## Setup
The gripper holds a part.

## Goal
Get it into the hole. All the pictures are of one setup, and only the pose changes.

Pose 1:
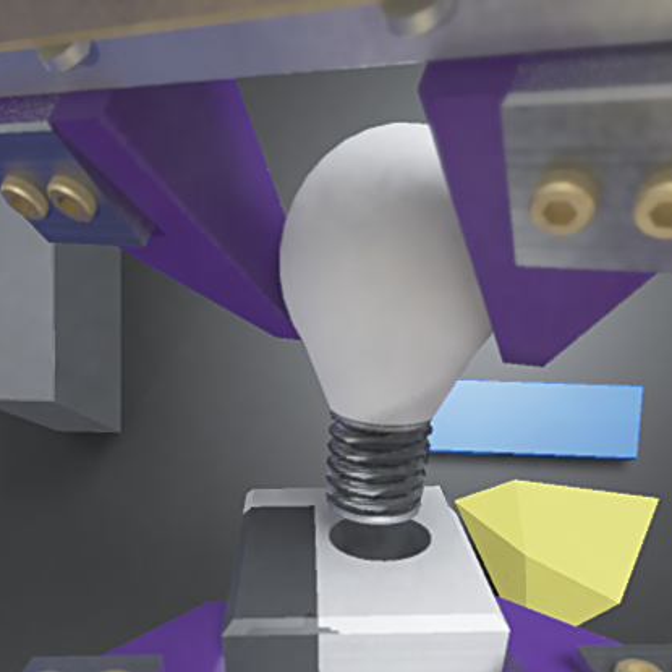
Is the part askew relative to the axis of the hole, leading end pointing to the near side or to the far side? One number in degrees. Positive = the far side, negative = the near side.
0

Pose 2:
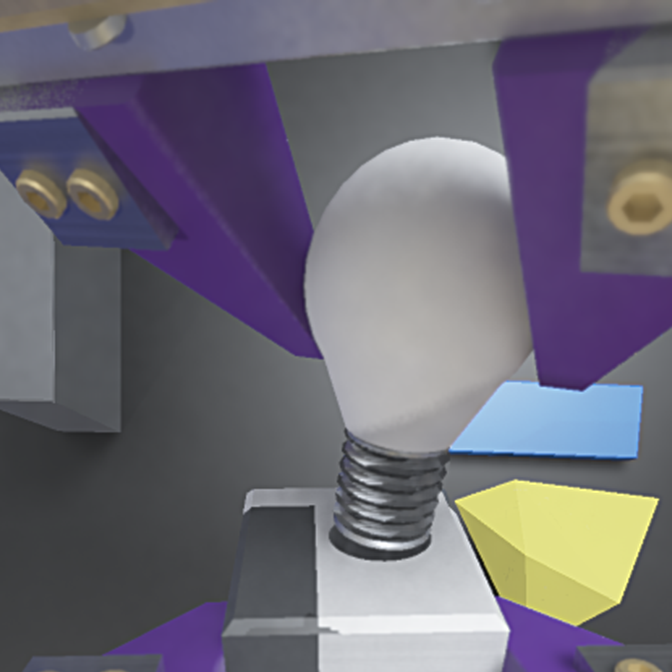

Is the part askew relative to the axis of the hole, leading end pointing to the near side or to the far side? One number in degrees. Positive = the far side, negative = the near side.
2
